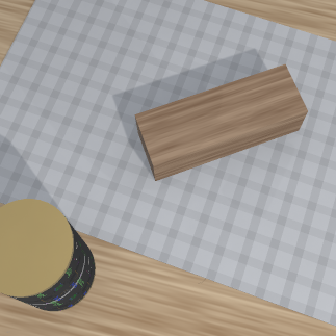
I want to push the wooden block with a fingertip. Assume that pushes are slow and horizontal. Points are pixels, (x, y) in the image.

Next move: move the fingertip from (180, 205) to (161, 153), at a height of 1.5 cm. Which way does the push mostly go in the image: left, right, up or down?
up

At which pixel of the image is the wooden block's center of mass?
(220, 122)

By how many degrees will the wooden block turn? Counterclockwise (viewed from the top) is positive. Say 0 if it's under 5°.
-19
